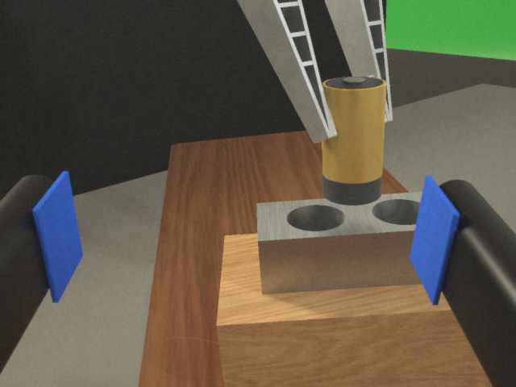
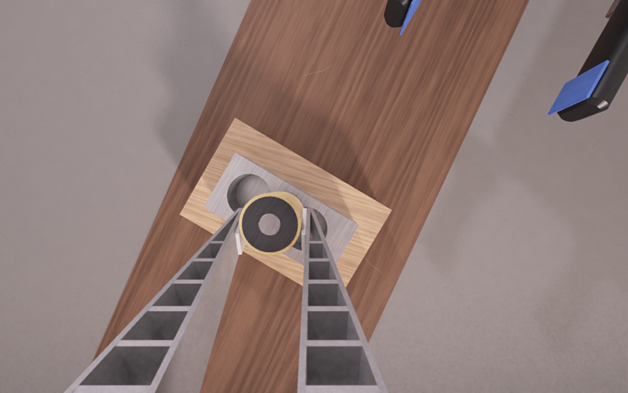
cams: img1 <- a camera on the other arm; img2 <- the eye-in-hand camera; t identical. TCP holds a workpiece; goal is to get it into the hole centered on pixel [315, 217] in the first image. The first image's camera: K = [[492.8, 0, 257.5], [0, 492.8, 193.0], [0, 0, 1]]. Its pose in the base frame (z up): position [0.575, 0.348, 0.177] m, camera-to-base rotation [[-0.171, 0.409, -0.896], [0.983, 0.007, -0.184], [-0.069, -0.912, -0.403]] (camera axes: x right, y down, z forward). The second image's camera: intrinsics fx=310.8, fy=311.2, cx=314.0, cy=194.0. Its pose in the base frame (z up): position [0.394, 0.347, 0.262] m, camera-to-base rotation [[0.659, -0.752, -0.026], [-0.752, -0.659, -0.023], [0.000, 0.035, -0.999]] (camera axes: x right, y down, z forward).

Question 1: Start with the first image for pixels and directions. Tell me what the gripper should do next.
Move the workpiece 16.4 mm left. Then guide it straight in.
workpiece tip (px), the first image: (351, 193)
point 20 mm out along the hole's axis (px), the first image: (314, 177)
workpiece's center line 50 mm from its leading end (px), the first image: (353, 82)
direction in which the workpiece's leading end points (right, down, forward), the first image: [0.06, 0.91, 0.41]
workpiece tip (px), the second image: (283, 213)
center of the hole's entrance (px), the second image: (305, 228)
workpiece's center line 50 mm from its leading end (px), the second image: (269, 224)
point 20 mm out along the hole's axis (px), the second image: (304, 234)
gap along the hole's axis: 12.1 mm
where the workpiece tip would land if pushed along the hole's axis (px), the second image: (285, 211)
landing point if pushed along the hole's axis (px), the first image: (351, 217)
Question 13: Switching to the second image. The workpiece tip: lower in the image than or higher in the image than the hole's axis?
higher
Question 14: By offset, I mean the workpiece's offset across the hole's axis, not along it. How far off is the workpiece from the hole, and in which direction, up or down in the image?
10.6 mm up
